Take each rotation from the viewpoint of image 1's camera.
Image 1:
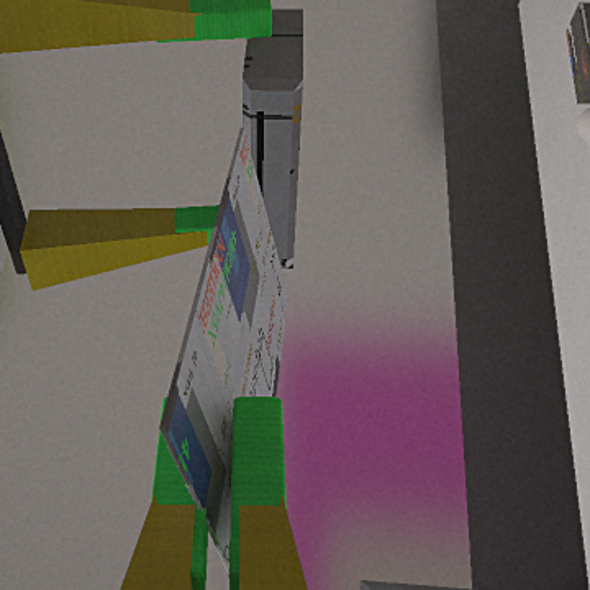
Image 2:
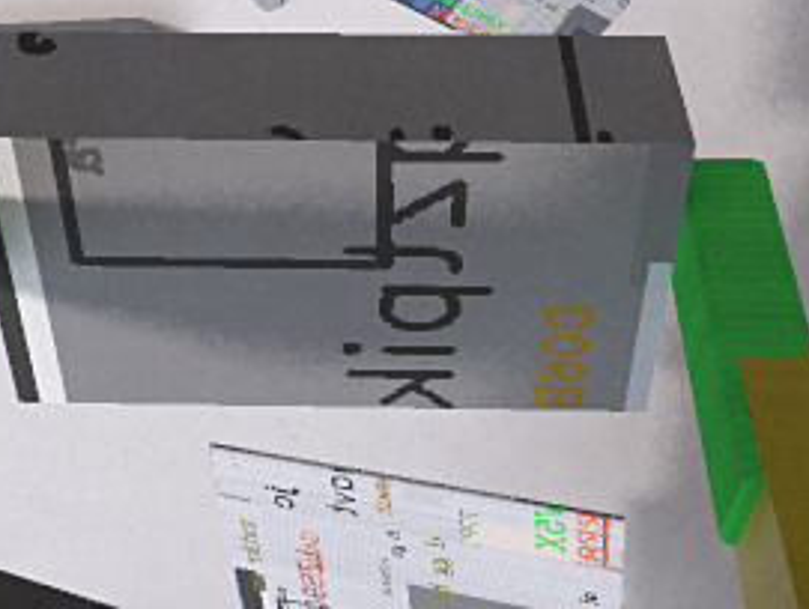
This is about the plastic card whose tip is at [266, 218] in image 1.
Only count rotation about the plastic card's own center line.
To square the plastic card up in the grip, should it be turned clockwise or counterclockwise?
clockwise

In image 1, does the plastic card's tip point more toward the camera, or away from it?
away
